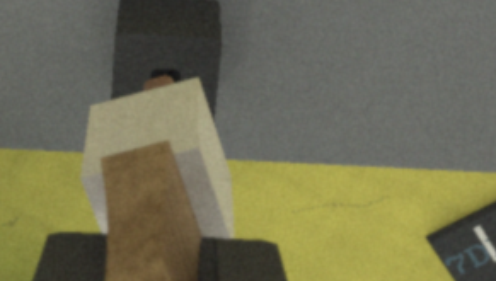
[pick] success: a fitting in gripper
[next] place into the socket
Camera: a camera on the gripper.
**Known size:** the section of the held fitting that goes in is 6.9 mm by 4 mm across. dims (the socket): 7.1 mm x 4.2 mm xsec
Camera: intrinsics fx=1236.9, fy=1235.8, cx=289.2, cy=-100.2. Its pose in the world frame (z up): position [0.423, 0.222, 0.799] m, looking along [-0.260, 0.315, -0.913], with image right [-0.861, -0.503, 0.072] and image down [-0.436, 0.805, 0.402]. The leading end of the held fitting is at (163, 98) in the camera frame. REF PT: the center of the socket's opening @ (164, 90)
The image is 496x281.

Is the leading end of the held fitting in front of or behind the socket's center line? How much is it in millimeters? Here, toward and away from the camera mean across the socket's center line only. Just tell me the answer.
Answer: In front, 3 mm
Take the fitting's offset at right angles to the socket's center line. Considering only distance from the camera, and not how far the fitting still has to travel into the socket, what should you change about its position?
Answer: Move it farther from the camera
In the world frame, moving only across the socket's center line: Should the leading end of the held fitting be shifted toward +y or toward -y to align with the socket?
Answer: +y
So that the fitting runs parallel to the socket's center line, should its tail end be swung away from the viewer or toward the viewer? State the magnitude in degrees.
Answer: Away, 2°
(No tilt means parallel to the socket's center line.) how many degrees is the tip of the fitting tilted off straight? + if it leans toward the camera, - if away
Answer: -2°
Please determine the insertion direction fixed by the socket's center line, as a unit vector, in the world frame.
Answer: [0.00, 0.00, -1.00]
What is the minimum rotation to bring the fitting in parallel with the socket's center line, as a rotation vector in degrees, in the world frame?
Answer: [-1, -1, 0]
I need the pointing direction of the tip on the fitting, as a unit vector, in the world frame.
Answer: [-0.01, 0.03, -1.00]
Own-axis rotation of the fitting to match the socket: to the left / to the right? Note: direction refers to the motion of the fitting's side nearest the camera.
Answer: Right
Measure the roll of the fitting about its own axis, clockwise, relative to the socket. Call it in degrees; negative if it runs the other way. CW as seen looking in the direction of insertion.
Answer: -21
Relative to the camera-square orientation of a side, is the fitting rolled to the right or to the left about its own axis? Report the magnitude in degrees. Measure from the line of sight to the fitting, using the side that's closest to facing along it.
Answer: Left, 19°
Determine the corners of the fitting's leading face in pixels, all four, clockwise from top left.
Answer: (142, 80), (170, 73), (185, 115), (157, 123)
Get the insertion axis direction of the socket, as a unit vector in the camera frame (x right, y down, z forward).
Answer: [-0.07, -0.40, 0.91]
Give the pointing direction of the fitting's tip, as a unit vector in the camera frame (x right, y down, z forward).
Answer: [-0.07, -0.38, 0.92]
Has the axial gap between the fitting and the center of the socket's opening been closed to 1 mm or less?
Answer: No
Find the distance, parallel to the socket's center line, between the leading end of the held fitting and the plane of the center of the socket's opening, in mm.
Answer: 6 mm
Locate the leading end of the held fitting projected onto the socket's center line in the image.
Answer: (163, 115)
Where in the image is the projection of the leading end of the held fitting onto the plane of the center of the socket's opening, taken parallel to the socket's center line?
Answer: (164, 73)
